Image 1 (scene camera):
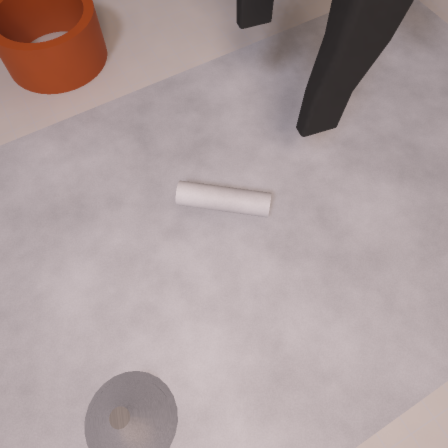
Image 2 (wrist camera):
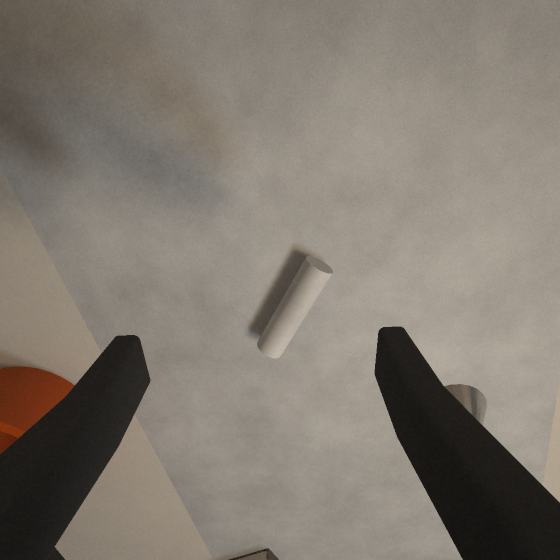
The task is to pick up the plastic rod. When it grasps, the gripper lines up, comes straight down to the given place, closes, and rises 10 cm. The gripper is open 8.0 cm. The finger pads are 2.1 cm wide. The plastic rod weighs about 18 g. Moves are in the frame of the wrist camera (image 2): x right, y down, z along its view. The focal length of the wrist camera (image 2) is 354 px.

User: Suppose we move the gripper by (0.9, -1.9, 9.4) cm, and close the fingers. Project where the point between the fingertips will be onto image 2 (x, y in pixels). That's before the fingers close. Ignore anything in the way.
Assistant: (283, 292)

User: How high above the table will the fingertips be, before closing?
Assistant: 1.7 cm

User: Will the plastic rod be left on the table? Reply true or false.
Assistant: true

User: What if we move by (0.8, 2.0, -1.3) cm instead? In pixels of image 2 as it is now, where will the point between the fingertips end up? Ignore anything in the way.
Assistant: (282, 430)

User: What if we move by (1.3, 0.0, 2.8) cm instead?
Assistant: (293, 342)

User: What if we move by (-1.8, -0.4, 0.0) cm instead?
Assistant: (208, 346)

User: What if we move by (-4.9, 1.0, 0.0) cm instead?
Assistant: (118, 385)
